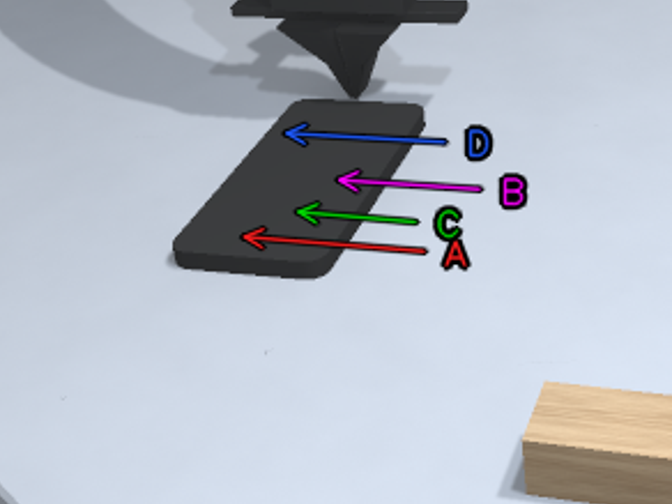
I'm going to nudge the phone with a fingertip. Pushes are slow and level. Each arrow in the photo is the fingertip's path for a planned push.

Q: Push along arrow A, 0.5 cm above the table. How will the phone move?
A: It slides, and turns clockwise by about 25° (seen from above).
